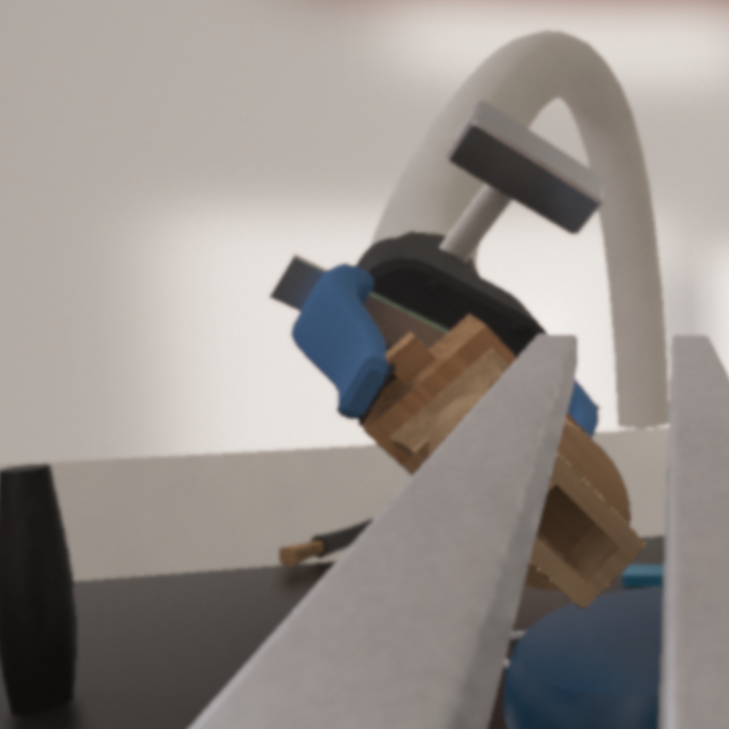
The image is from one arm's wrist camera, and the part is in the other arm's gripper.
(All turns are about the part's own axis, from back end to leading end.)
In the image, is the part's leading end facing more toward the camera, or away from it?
Toward
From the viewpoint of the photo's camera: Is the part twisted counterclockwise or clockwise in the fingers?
Clockwise
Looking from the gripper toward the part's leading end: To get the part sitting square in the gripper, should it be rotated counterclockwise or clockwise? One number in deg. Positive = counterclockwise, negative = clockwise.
-20
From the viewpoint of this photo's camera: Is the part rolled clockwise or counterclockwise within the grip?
Clockwise
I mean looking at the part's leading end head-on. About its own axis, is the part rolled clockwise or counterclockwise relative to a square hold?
Clockwise
